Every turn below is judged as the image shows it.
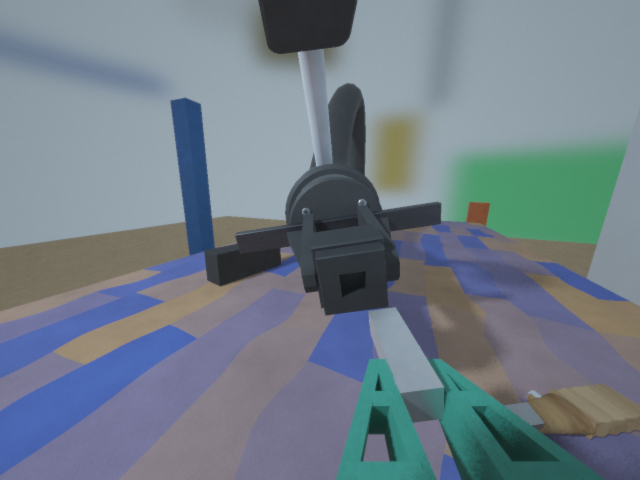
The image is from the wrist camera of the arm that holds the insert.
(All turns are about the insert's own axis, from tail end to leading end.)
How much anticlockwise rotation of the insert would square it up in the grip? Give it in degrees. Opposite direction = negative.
-9
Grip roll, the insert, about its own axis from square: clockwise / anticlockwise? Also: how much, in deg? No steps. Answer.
Anticlockwise, 9°
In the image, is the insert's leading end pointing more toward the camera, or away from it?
Away
